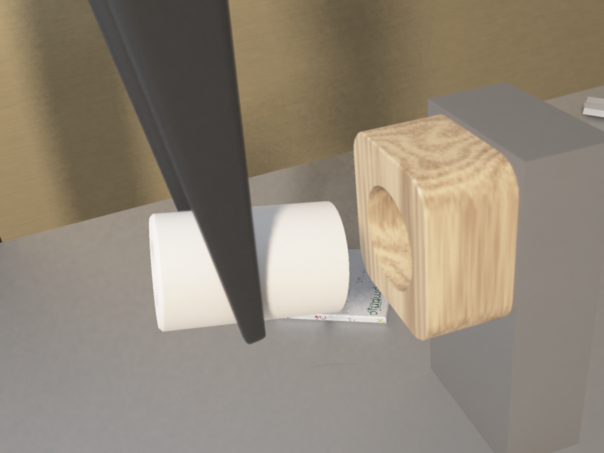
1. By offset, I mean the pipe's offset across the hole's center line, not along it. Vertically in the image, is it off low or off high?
Low

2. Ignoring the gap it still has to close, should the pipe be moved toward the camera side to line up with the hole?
No

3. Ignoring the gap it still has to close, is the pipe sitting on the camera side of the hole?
Yes

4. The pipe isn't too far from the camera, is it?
No, it isn't.

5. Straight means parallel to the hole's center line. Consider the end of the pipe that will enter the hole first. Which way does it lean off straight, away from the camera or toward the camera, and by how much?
Away from the camera, 2°

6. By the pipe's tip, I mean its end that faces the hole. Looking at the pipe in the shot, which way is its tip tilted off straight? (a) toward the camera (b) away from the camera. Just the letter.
b

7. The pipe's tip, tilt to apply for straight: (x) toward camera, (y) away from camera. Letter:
x

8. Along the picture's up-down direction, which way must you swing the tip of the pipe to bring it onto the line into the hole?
Upward

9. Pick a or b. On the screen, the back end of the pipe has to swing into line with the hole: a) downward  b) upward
a
